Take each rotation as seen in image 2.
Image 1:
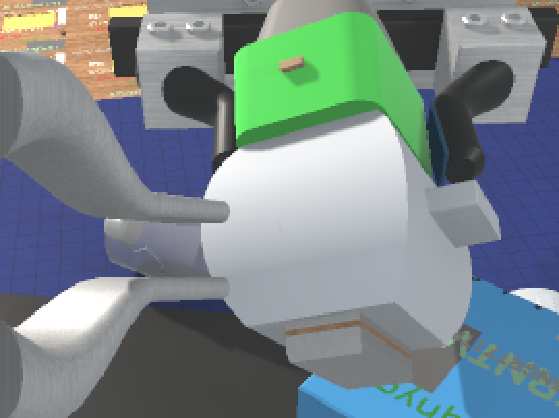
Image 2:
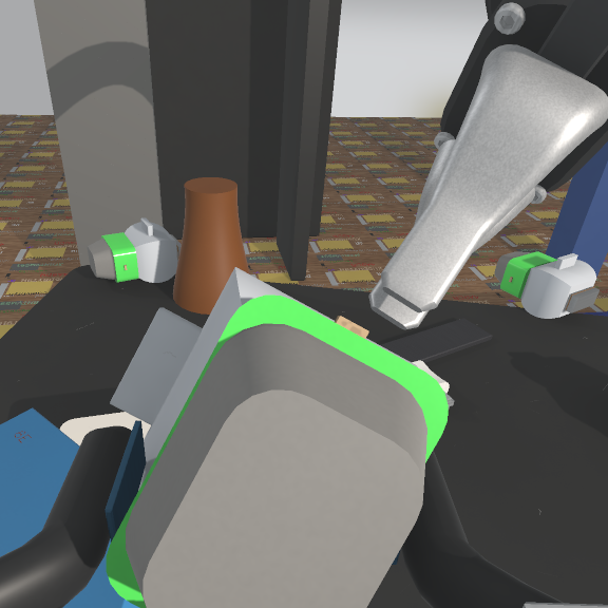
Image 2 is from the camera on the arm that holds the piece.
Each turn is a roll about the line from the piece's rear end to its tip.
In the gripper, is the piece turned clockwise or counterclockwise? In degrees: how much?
Clockwise, 26°
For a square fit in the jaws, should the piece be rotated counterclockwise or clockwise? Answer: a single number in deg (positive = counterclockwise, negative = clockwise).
26
